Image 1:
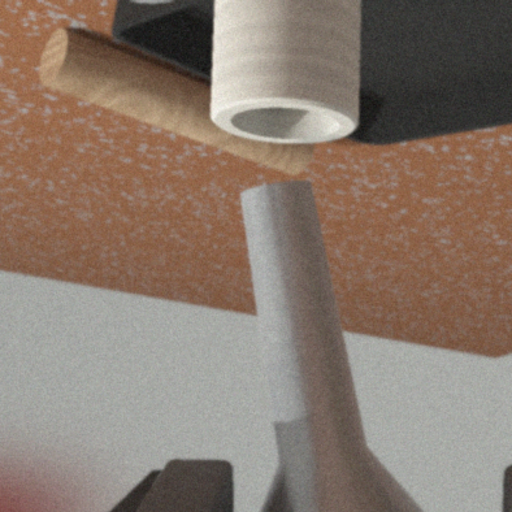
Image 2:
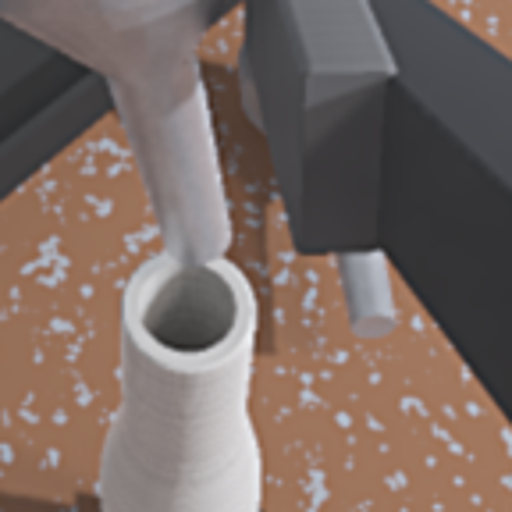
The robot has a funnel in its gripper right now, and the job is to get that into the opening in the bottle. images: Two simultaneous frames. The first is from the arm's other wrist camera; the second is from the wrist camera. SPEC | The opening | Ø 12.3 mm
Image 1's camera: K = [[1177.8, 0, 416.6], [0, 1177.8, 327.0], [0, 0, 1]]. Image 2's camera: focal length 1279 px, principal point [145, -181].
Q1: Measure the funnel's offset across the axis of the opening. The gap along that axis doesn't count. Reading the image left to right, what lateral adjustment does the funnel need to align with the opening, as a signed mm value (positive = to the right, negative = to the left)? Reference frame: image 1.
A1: +0.8 mm
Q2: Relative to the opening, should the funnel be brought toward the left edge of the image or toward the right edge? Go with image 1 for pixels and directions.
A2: It should be brought toward the right edge.
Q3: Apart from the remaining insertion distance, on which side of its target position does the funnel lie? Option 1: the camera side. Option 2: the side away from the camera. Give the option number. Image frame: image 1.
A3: 2
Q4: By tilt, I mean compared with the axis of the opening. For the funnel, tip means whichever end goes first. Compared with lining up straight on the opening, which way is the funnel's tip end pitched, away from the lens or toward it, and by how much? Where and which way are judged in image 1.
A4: Toward the lens, 5°
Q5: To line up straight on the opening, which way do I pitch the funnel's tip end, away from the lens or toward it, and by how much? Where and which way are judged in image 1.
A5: Away from the lens, 5°
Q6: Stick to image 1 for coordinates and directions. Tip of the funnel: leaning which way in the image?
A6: Left
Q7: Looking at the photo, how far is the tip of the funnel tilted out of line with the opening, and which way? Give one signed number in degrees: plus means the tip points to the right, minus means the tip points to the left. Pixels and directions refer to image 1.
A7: -12°
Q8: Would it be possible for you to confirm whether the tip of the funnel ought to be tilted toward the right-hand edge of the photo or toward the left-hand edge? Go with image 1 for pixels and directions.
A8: It ought to be tilted toward the right-hand edge.
